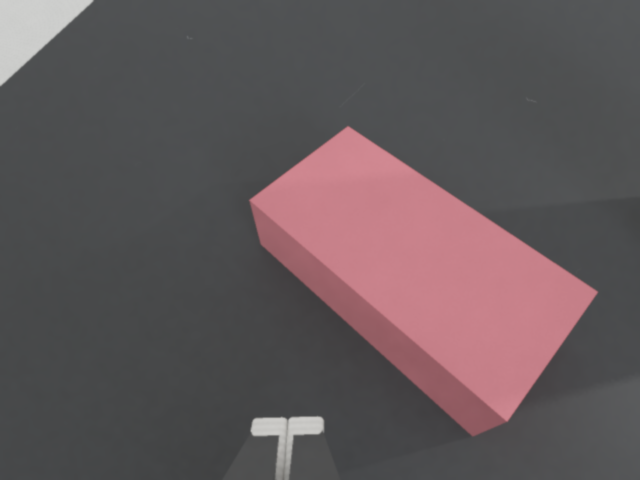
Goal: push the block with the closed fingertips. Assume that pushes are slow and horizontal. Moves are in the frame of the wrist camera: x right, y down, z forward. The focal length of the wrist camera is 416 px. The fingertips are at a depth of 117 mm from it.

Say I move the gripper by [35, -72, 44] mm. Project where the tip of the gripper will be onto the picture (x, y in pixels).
[388, 200]

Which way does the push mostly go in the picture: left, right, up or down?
up

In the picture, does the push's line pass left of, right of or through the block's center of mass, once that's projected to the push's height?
Left of it

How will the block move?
It slides, and turns clockwise by about 35° (seen from above).
